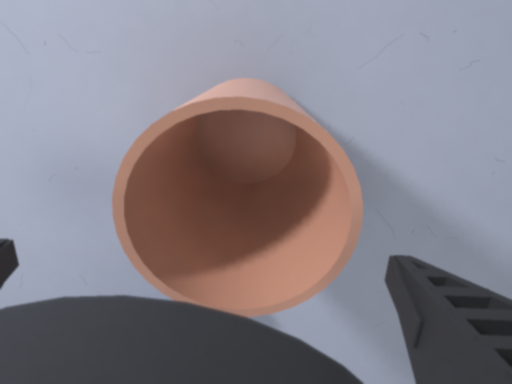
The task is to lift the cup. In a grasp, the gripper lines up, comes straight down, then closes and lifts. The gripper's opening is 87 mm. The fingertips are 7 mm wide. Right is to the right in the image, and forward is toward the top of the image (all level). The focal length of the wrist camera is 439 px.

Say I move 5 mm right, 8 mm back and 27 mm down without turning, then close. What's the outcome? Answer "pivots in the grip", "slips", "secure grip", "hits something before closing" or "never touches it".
never touches it

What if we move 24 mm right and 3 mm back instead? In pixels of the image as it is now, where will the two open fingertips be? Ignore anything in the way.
(121, 265) and (486, 280)
